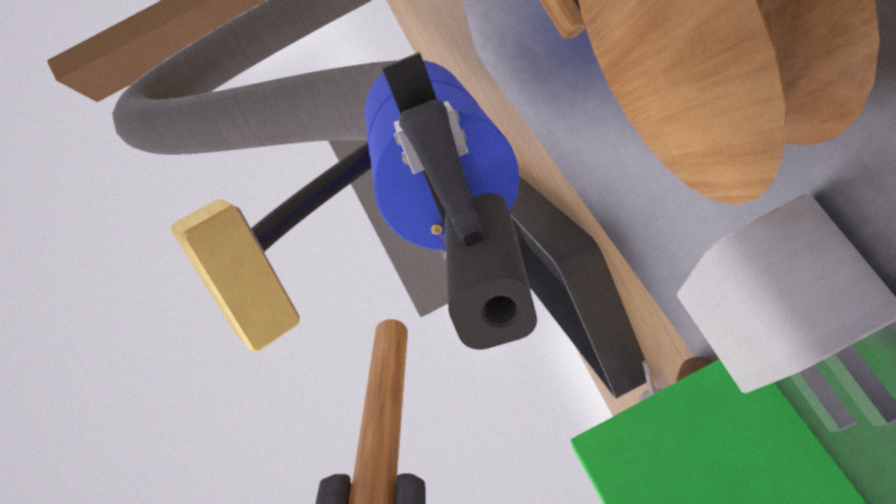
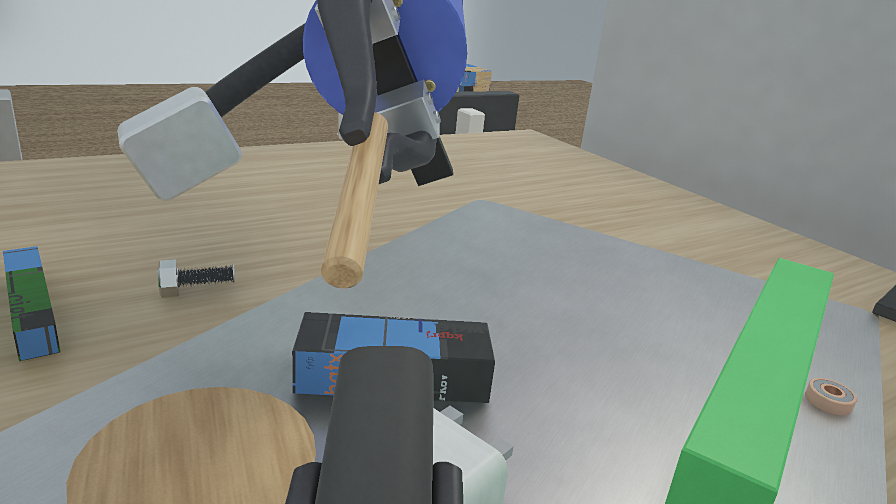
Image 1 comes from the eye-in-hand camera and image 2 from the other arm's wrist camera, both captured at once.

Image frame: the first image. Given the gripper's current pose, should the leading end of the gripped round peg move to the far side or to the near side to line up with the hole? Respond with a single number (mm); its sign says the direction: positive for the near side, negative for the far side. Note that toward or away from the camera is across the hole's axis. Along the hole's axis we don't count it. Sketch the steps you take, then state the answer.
The first image: leading end at [391, 329], hole at [500, 311]
The second image: leading end at [341, 276], hole at [385, 388]
Let g be the gap along the axis, d the offset away from the first image's camera, and s the offset to the right in the first image
s ≈ -29.4 mm
In the first image it looks 0.4 mm out along the axis: 0.56 g + 0.82 d + 0.12 s = 0.4
In the second image it looks -11.3 mm across the axis (right is positive): 0.91 d + 0.41 s = -11.3
Solving: g = 5.8 mm, d = 0.8 mm
Answer: 0.8
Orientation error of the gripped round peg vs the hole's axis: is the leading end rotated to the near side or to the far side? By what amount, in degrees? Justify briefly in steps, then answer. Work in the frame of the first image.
If it were straight, the gripped round peg would be seen about 35° from end-on
It's seen about 37° from end-on
Its tail end leans 37 - 35 = 2° to the far side, so its leading end points to the near side
Answer: Near side, 2°
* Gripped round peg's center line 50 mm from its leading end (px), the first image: [374, 482]
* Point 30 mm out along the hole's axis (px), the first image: [512, 383]
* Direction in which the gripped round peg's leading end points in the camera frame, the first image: [0.00, -0.48, 0.88]
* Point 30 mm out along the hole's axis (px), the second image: [393, 301]
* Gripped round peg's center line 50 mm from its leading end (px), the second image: [366, 158]
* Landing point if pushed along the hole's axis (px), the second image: [337, 294]
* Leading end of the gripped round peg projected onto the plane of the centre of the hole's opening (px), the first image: [393, 317]
